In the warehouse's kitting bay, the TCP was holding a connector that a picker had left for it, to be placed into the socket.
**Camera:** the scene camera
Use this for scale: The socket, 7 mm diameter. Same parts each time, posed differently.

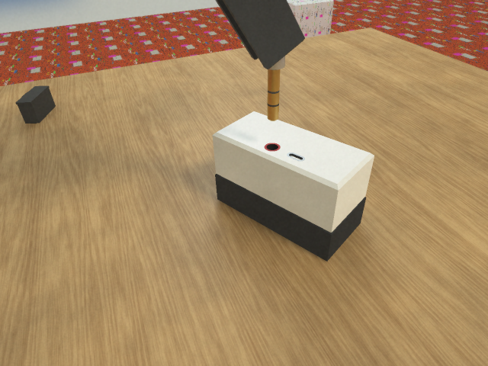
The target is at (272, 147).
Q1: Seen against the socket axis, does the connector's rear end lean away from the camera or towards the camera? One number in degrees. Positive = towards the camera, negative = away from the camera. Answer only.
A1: 0
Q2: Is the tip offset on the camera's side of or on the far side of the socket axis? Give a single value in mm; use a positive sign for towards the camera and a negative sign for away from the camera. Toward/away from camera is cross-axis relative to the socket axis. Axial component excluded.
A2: 0
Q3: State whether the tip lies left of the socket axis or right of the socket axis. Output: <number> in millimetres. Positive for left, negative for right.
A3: 0
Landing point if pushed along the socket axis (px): (272, 147)

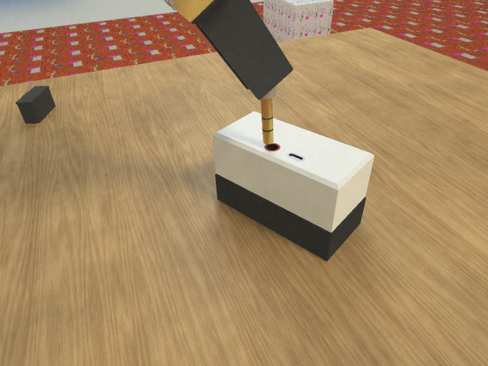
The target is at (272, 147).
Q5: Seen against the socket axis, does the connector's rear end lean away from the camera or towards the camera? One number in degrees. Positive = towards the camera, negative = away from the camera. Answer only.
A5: 1
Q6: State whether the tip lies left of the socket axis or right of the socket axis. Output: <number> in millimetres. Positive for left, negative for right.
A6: 2
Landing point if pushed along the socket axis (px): (268, 147)

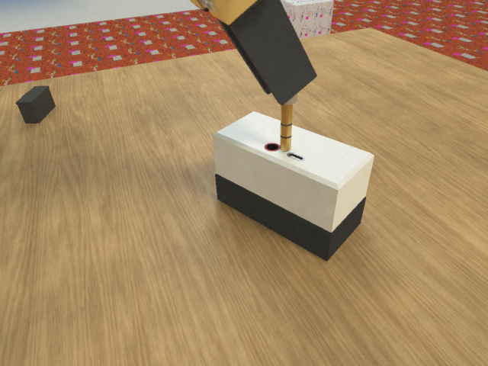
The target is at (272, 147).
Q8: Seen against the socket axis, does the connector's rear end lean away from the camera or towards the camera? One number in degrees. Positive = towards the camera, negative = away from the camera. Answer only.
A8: -2
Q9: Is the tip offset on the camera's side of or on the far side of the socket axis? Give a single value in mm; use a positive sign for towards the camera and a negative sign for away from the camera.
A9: 3
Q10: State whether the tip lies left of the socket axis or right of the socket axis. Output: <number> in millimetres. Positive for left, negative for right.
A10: -8
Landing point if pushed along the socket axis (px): (285, 150)

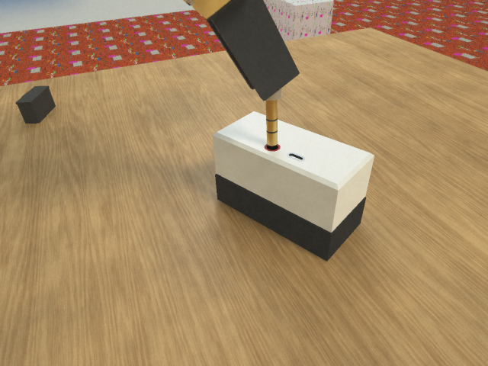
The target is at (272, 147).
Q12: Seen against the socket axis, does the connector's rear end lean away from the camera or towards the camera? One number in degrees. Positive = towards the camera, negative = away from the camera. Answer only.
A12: 0
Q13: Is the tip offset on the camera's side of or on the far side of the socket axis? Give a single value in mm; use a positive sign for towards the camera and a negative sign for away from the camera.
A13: -1
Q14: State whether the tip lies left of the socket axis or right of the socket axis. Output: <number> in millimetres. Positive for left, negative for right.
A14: 0
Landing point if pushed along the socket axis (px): (272, 145)

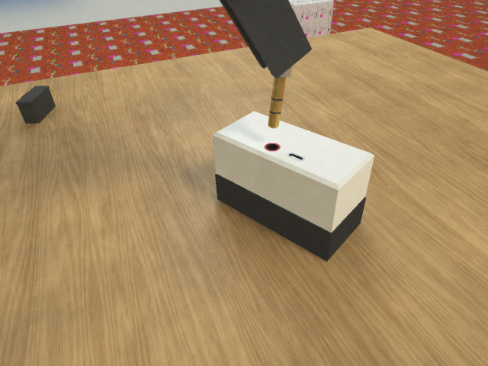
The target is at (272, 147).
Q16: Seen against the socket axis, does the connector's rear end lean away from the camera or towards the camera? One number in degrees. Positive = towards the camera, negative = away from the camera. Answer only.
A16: -7
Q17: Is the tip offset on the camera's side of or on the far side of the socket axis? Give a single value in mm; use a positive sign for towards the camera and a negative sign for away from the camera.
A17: -3
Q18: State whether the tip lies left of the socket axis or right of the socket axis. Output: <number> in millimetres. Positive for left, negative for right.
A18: 0
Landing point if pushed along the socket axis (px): (272, 144)

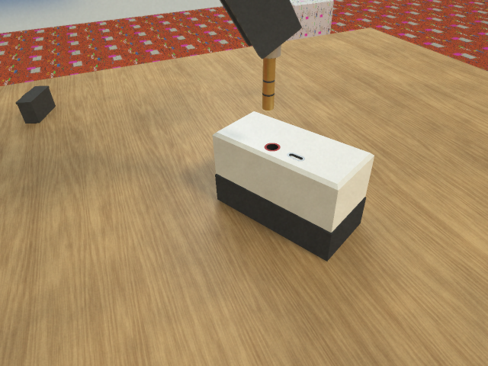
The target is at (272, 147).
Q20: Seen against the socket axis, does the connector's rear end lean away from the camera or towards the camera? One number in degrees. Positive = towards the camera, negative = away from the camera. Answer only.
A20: 2
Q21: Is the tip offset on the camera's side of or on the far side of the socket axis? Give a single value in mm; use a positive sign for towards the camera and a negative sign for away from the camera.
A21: 1
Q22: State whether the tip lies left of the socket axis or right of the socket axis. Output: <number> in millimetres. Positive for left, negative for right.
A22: 3
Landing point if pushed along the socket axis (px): (267, 148)

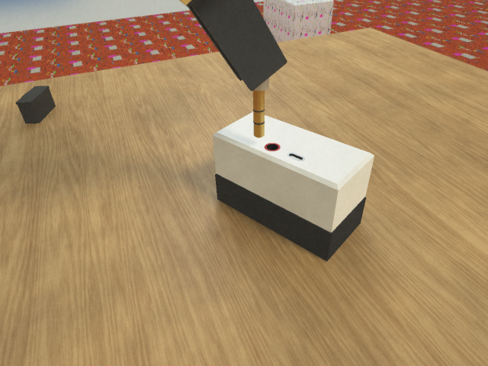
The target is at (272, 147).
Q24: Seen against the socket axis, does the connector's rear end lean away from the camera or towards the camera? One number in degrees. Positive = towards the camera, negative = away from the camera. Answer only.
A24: 0
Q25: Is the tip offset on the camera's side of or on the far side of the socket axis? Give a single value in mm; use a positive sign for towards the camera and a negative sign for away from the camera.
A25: -1
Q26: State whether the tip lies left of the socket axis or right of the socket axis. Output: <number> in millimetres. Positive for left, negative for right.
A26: 8
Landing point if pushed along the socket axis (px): (259, 146)

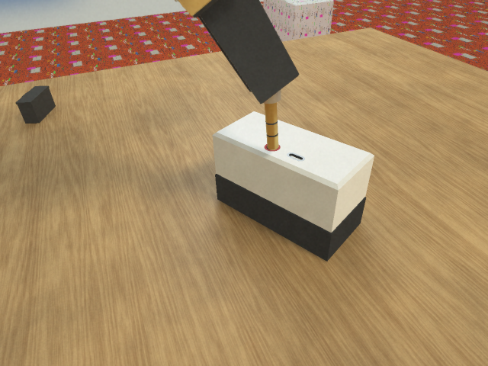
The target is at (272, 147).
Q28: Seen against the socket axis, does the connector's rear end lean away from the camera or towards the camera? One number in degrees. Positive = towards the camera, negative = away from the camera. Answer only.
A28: 2
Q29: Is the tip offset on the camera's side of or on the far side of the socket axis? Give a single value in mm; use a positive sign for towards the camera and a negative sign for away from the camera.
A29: 9
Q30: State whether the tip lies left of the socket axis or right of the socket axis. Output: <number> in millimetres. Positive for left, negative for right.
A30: 0
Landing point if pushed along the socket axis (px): (272, 155)
